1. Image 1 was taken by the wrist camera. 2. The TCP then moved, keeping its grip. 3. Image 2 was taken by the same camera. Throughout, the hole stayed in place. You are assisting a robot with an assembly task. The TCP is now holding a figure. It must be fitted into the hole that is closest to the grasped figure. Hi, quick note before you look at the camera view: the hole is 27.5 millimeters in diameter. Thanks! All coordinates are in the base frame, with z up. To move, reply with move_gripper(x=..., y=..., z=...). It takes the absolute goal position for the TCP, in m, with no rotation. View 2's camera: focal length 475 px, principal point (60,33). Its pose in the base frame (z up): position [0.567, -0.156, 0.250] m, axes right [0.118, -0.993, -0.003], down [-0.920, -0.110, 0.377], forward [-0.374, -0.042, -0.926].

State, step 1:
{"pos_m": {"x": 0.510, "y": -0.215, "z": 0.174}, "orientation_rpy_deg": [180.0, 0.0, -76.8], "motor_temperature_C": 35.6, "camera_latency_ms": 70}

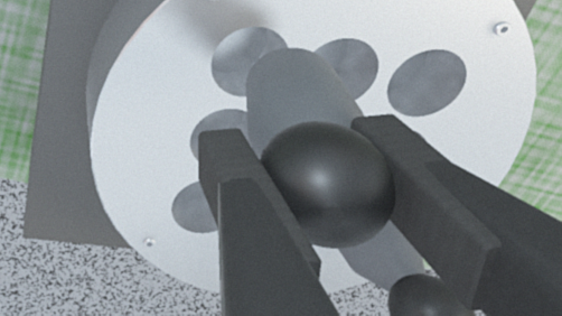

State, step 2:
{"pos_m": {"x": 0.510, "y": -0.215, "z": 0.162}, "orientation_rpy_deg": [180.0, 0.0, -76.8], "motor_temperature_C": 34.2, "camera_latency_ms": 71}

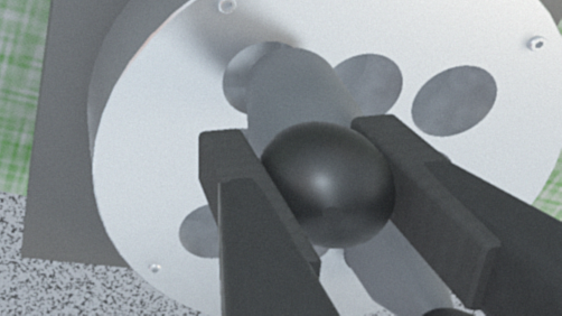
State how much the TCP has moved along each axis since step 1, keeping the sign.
{"x": 0.000, "y": 0.000, "z": -0.012}
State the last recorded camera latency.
71 ms
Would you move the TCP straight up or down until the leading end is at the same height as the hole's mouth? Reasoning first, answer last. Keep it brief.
Now at {"x": 0.510, "y": -0.215, "z": 0.162}
Move by {"x": 0.000, "y": 0.000, "z": -0.007}
x: 0.510 + 0.000 = 0.510
y: -0.215 + 0.000 = -0.215
z: 0.162 - 0.007 = 0.155
So: move_gripper(x=0.510, y=-0.215, z=0.155)
